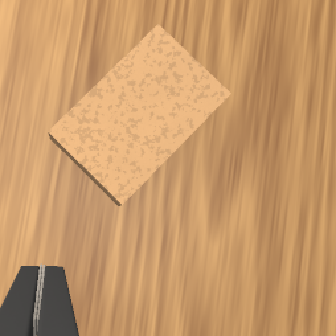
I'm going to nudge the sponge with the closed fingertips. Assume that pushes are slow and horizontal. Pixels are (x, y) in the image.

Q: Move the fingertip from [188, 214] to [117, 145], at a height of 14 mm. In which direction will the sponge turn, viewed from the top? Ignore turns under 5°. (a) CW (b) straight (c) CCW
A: a
